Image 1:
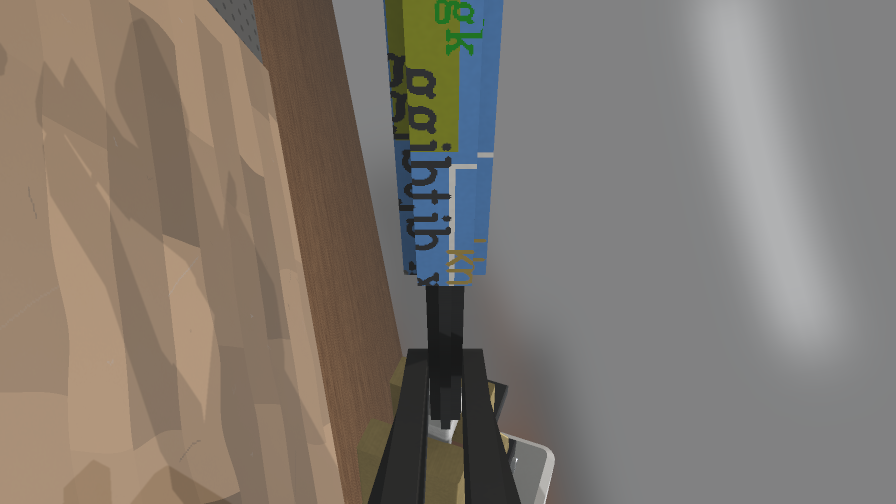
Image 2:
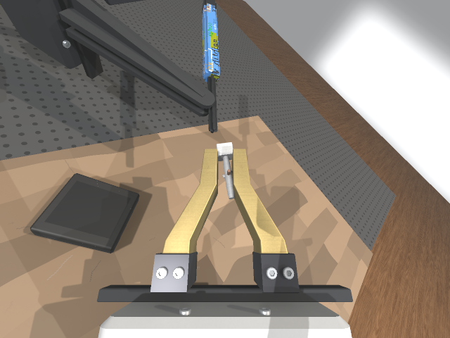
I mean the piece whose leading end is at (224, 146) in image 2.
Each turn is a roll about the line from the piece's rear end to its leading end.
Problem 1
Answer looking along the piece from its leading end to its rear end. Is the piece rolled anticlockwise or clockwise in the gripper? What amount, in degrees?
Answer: 0°
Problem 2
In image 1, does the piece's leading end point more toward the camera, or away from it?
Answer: Toward
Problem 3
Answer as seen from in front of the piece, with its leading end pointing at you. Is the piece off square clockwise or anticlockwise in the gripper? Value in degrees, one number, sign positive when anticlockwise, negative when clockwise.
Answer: 0
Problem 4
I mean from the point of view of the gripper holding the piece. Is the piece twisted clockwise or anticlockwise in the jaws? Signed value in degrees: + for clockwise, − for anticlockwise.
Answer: 0
